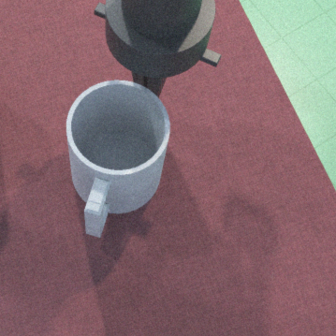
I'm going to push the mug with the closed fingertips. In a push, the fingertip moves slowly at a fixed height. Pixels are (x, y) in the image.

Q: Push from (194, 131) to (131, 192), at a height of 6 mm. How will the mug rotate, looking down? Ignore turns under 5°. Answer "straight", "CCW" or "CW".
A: CW
